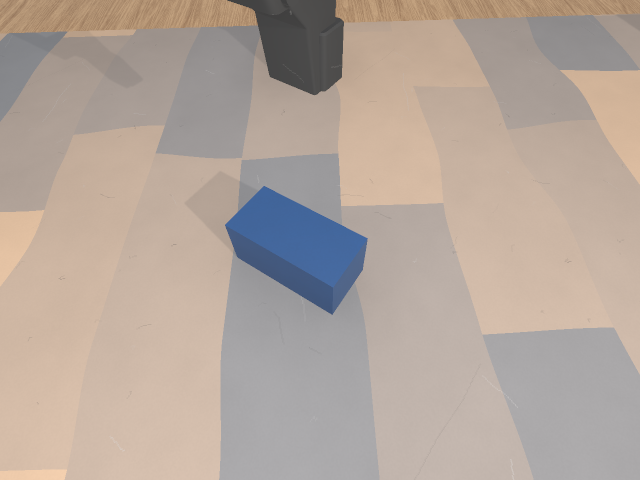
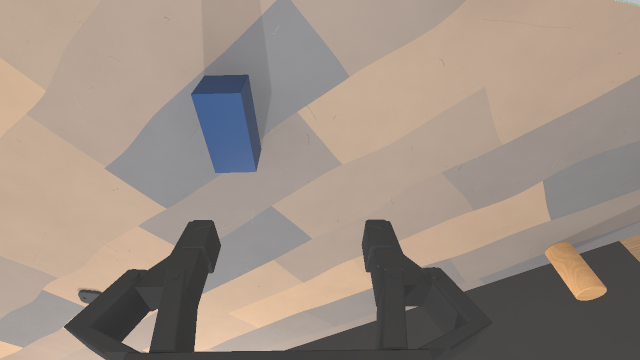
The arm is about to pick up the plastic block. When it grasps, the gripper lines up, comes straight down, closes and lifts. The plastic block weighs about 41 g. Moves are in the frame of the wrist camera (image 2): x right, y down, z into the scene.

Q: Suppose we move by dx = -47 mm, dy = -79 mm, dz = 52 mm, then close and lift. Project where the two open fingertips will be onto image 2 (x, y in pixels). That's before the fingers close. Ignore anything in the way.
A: (172, 94) and (278, 95)

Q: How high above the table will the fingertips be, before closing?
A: 9 mm

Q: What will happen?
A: It's held firmly, and lifts cleanly.

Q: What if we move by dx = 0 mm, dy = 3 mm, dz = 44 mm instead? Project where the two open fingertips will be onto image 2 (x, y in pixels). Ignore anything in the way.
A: (242, 226) and (353, 225)

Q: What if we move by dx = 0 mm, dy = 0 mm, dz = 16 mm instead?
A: (228, 227) and (358, 227)

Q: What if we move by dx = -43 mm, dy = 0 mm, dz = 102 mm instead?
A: (207, 210) and (291, 210)

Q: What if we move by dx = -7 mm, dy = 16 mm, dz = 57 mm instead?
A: (236, 241) and (340, 241)
